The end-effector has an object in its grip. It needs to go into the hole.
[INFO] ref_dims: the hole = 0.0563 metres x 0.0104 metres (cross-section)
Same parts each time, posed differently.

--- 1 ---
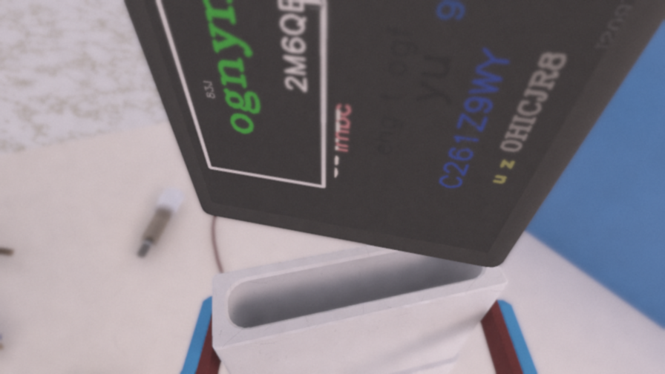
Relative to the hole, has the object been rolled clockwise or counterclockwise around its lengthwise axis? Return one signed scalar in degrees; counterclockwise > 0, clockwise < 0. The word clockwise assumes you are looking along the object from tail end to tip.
-25.5
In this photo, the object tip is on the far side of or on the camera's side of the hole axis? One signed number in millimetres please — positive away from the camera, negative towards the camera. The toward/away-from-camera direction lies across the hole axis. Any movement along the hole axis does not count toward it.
0.5
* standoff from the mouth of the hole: 17.7 mm

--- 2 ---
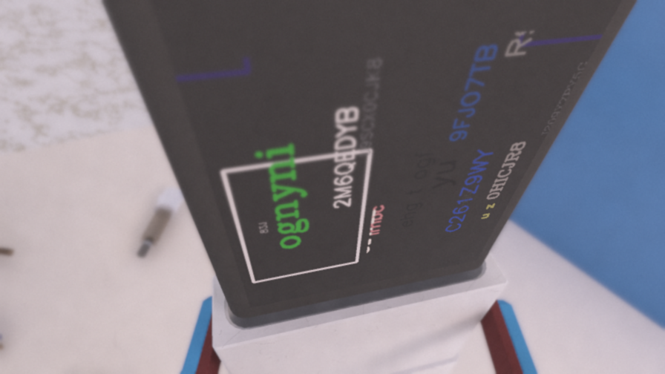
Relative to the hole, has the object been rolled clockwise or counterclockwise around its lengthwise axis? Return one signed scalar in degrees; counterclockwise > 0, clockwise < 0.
0.0
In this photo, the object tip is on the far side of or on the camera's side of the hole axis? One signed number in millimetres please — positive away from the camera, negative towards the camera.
0.0
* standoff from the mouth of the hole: 1.1 mm

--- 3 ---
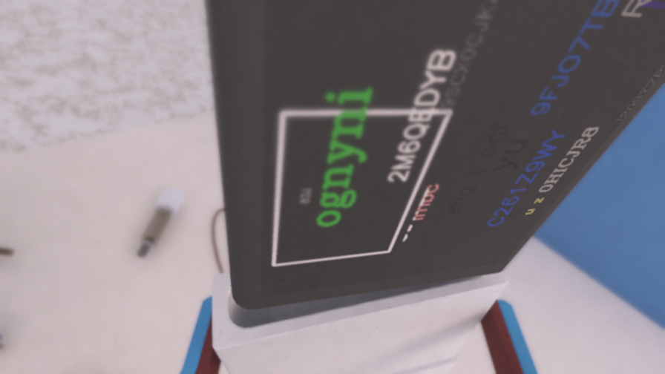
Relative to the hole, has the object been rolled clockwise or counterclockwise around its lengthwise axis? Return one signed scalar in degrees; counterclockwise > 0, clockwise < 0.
0.0
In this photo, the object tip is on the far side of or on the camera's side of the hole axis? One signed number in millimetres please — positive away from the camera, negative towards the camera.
-2.4
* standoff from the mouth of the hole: 8.1 mm

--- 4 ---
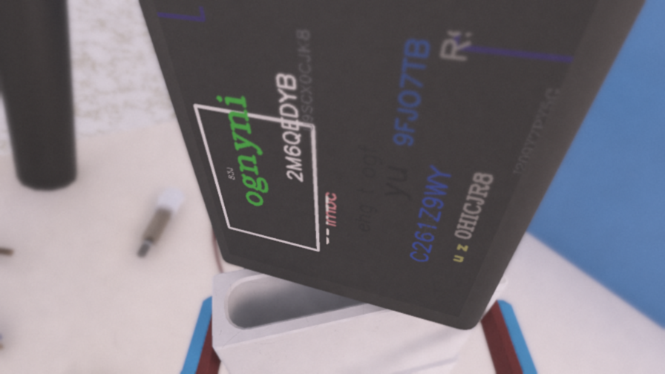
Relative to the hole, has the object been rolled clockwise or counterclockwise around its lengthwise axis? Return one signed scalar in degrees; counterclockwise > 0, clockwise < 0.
-31.3
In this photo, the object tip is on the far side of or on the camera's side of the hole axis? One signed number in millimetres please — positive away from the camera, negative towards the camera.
-1.6
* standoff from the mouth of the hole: 1.5 mm

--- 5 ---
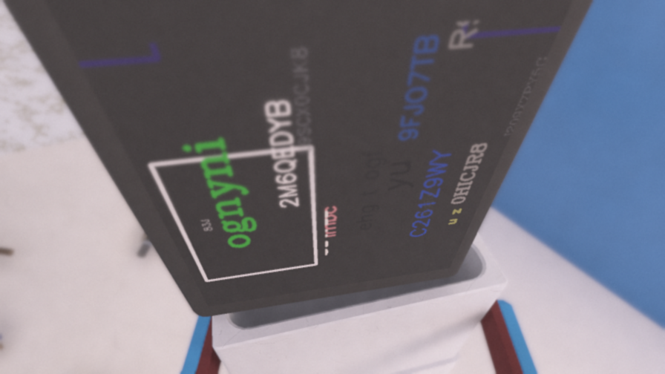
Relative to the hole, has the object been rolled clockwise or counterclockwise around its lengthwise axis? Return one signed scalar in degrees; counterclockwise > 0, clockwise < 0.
-3.1
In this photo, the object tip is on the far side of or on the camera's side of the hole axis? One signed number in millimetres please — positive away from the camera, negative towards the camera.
-2.5
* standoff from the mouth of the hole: 3.0 mm
